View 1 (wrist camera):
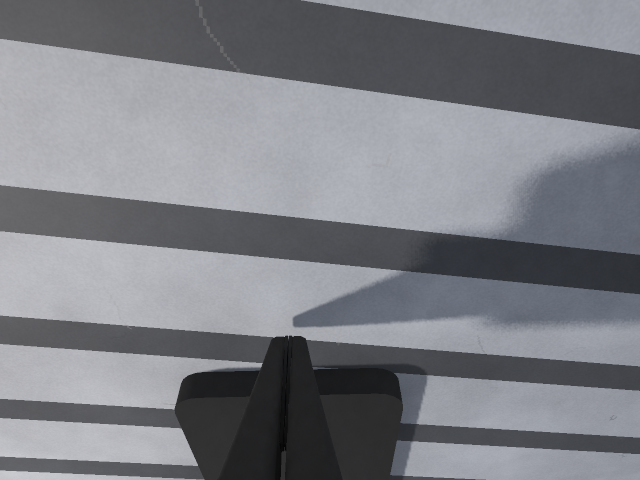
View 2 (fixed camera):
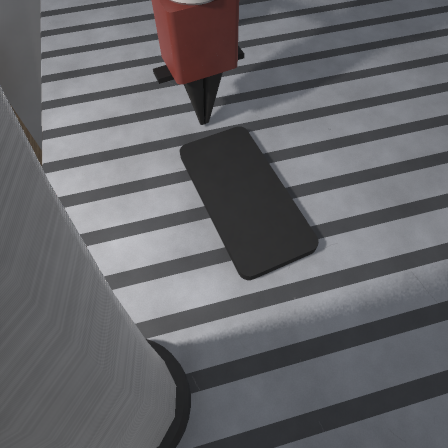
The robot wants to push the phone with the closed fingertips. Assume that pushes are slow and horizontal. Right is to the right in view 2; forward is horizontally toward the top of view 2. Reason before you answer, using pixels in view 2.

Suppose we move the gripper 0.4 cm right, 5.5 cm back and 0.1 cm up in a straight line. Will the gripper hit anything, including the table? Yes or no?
Path of the gripper's tip: (204, 123) to (206, 161)
Height above the table: 0.6 cm to 0.6 cm
After 2.2 cm, a finger hits the phone at (202, 138).
Answer: Yes
